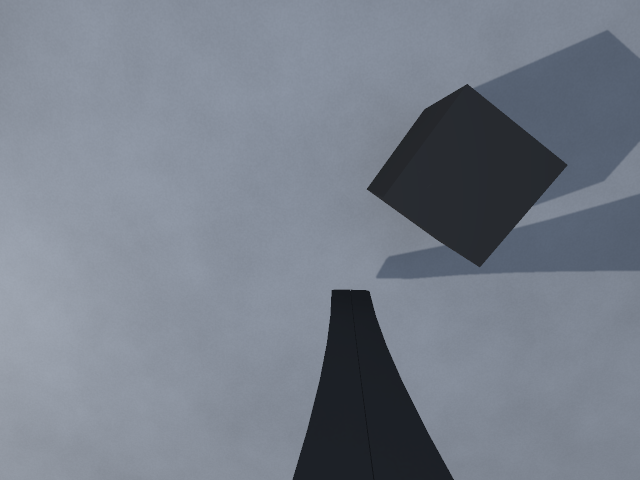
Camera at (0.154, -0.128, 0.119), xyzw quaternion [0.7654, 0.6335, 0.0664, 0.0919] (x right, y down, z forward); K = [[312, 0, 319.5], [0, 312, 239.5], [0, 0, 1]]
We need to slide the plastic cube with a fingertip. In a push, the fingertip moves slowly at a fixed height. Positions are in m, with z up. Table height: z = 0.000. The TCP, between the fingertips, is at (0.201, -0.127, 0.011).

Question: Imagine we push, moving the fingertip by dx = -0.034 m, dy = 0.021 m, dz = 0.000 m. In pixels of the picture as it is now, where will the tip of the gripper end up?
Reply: (393, 194)

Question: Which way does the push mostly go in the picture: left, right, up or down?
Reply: up

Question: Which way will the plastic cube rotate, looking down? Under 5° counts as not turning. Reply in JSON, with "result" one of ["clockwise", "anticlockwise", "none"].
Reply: {"result": "clockwise"}

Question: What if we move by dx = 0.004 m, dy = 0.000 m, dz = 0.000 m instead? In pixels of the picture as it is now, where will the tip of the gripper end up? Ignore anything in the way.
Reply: (351, 305)

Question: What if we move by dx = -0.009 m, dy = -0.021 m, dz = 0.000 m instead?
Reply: (288, 281)

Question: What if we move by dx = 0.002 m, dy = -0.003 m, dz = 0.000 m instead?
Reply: (343, 302)

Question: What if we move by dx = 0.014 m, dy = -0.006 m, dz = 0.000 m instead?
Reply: (341, 332)

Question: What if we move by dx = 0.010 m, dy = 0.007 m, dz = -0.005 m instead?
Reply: (370, 310)
